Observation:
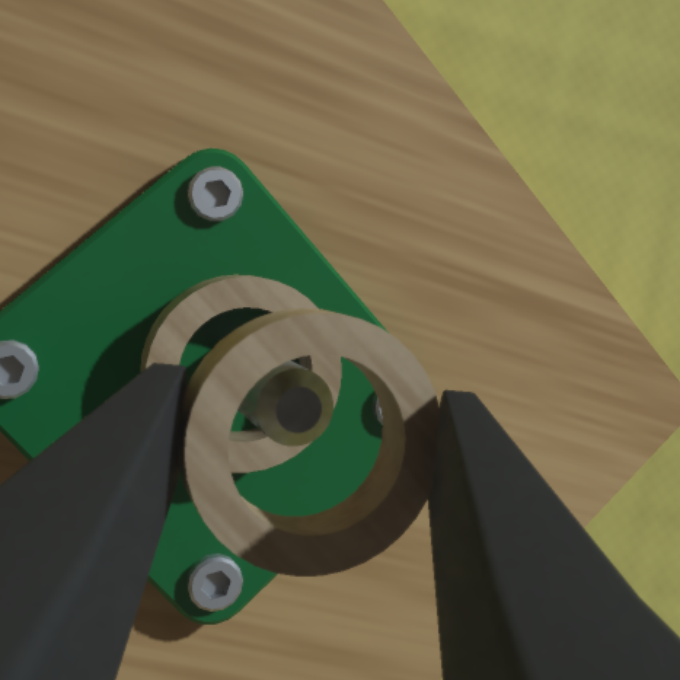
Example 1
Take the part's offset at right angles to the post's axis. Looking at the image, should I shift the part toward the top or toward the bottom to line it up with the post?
Shift it toward the top of the image.
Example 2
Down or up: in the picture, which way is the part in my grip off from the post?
down
